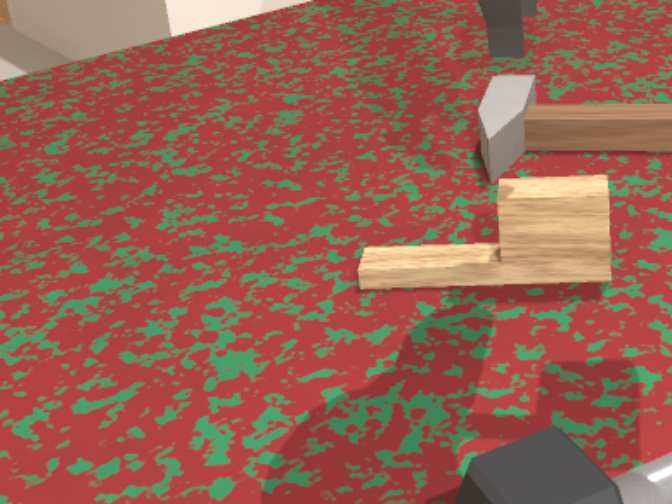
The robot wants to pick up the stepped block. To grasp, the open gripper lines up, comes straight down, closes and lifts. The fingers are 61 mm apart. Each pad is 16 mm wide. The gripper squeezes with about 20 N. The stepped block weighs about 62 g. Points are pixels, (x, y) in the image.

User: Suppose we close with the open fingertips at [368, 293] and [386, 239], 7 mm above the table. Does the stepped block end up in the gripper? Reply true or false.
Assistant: true
